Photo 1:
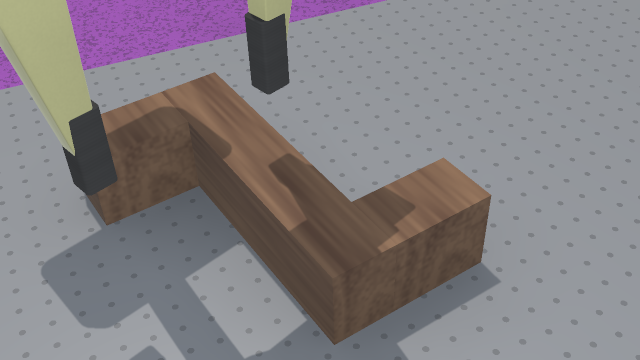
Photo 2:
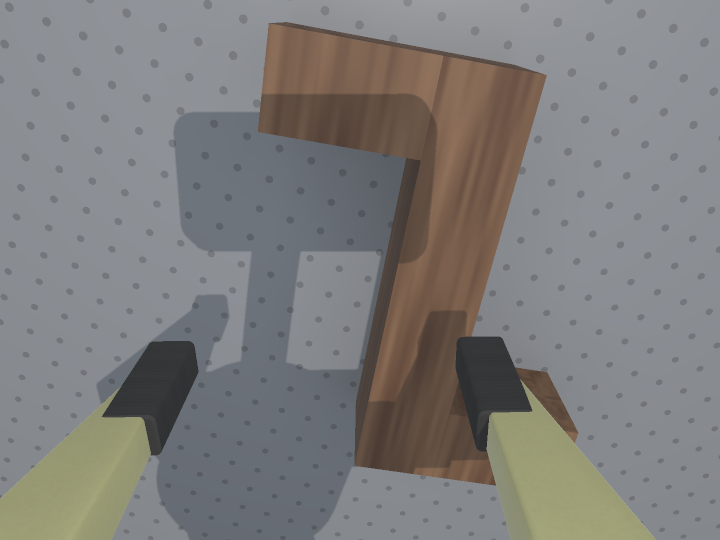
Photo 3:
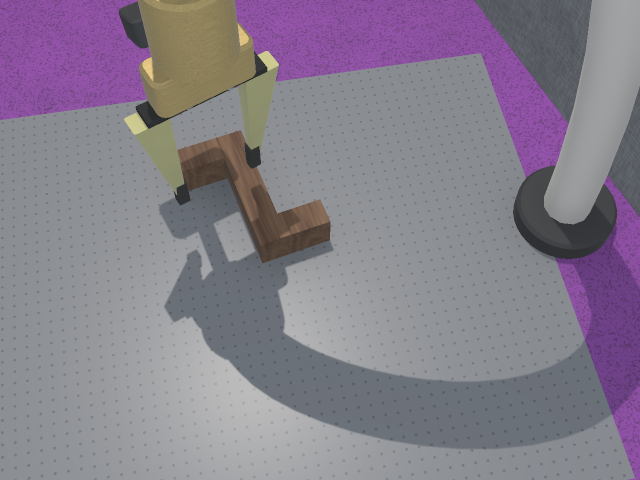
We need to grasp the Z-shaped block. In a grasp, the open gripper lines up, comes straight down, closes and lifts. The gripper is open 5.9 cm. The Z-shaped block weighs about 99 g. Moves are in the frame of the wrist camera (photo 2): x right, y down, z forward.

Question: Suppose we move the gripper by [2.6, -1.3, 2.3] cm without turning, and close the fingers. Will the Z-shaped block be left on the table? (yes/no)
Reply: yes
